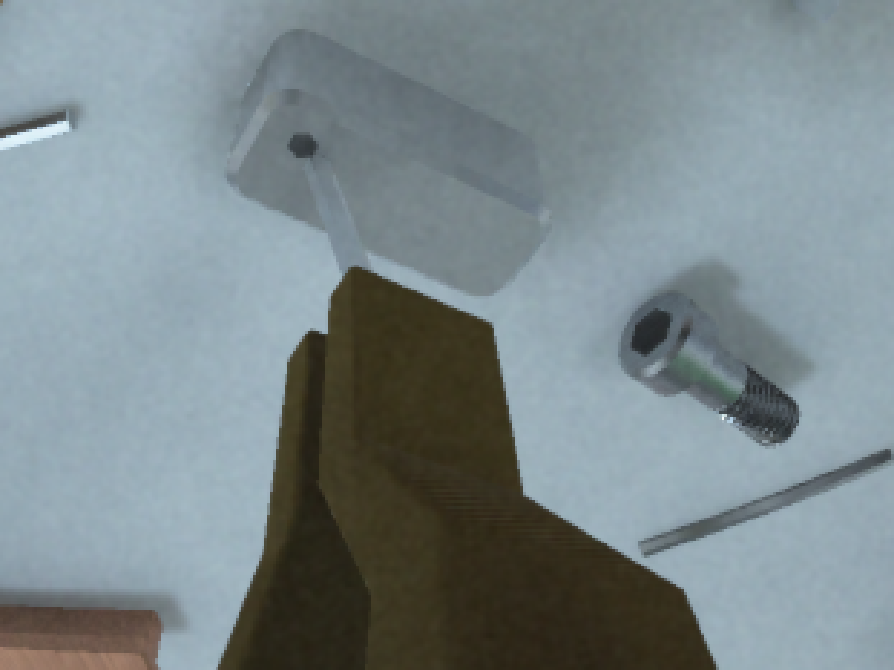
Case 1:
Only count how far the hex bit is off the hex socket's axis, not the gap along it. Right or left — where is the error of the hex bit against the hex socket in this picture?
Right
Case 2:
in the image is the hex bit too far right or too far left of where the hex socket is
too far right
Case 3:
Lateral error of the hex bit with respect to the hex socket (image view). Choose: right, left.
Right
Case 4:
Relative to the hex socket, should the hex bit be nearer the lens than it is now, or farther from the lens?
Nearer
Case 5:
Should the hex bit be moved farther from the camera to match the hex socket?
No
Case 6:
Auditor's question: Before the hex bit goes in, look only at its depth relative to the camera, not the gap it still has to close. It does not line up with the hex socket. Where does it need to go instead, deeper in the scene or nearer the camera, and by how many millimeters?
Nearer the camera, 2.6 mm
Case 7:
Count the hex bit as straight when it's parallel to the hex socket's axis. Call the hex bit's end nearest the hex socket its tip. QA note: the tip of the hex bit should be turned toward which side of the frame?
Right
